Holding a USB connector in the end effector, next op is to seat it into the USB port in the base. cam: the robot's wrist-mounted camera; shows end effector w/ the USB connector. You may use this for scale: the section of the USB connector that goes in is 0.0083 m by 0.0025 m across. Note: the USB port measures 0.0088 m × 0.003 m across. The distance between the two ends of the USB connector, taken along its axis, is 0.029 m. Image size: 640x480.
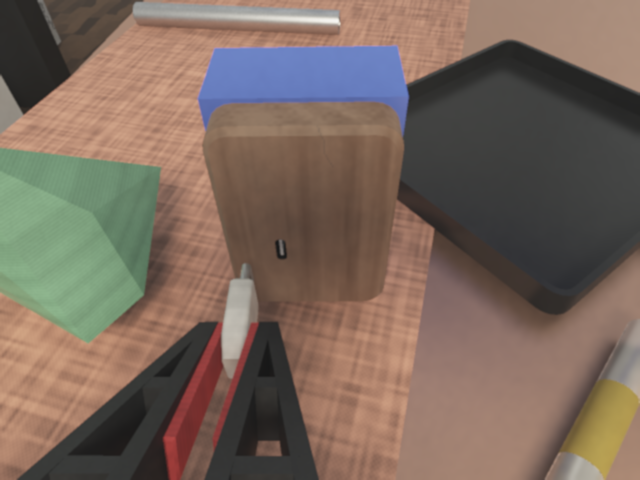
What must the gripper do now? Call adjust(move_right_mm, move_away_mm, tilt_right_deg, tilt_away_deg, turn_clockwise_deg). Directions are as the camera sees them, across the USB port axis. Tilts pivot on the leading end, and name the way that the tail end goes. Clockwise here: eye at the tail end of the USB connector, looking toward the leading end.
adjust(8.4, -3.3, 0, 0, 0)
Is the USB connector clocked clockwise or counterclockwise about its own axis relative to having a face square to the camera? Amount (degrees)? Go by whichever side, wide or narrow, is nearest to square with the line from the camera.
counterclockwise, 12°
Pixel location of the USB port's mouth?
(281, 249)
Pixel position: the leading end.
(248, 272)
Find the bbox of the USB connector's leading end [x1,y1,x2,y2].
[242, 262, 253, 281]
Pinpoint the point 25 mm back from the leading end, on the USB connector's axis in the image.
(236, 354)
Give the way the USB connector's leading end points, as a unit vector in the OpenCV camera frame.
[0.01, -0.75, 0.66]
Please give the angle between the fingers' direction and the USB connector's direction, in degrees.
31°
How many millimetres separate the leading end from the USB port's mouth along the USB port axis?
7 mm
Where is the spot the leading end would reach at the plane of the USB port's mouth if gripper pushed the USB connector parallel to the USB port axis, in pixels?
(250, 254)
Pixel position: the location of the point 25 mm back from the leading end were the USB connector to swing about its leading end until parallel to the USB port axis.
(236, 354)
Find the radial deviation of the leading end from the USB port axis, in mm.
9 mm
